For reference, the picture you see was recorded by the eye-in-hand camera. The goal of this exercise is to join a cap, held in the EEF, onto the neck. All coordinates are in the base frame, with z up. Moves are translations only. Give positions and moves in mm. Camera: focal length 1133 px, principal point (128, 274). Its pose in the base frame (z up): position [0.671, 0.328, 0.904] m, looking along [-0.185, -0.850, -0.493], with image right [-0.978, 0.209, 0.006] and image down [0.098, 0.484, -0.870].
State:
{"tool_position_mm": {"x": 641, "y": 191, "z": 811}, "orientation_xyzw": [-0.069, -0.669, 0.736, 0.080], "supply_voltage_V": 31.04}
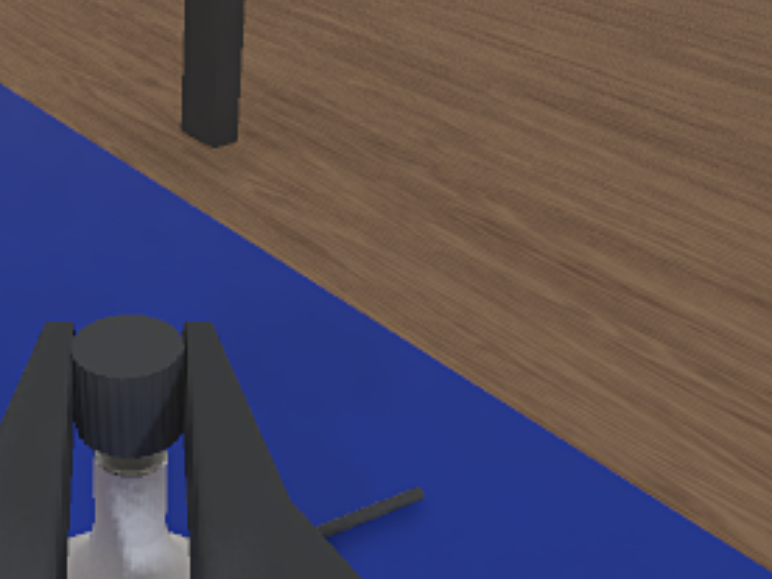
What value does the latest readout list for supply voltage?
31.04 V
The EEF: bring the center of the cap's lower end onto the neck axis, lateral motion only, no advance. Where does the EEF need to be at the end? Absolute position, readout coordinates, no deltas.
{"x": 640, "y": 189, "z": 811}
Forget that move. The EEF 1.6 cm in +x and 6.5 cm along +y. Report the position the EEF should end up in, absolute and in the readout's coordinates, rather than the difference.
{"x": 657, "y": 256, "z": 811}
